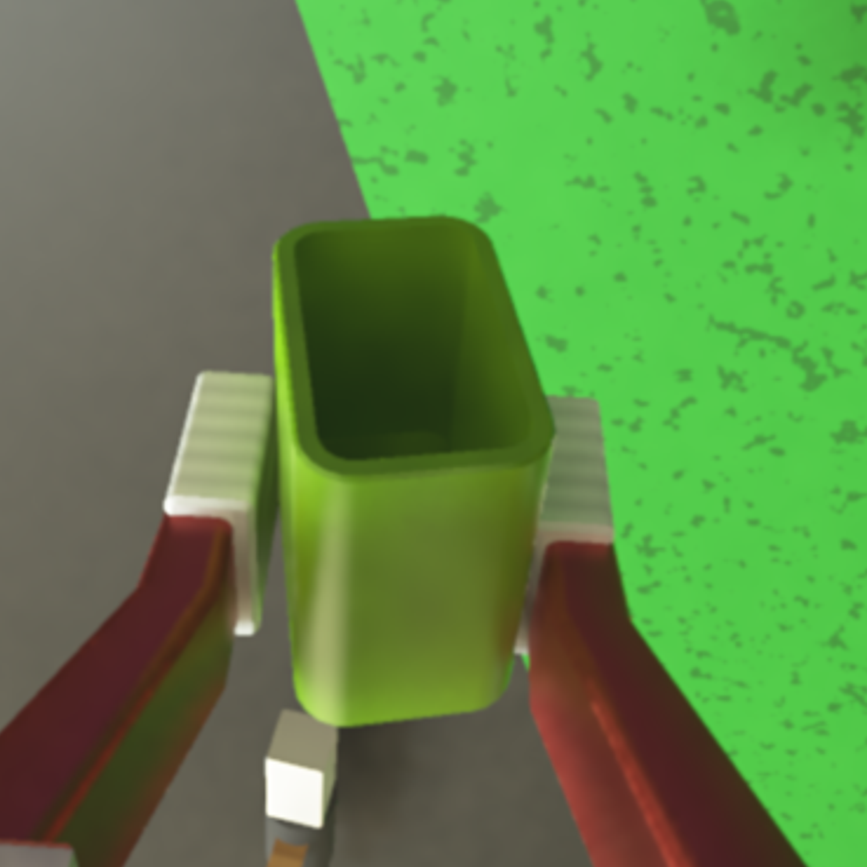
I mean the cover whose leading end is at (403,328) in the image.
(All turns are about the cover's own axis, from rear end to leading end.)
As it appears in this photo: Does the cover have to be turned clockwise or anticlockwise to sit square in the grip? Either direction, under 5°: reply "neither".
Clockwise
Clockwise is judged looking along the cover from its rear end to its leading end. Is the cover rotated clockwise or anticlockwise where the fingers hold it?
Clockwise
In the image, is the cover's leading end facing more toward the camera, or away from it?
Toward
